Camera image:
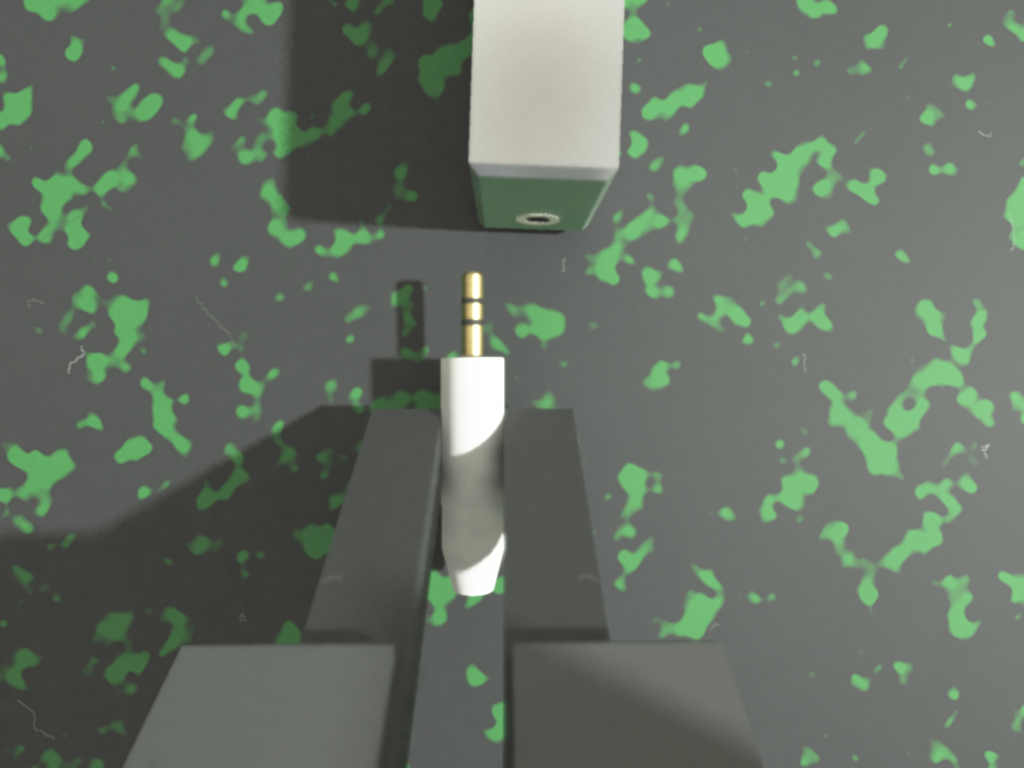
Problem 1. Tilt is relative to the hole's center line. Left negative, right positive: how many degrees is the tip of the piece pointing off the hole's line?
-2°

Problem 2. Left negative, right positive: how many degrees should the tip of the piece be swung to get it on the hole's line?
2°

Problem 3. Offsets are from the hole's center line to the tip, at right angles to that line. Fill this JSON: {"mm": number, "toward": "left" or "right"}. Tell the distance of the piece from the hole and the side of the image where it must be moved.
{"mm": 10.5, "toward": "right"}

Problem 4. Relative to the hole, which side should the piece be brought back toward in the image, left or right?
Right
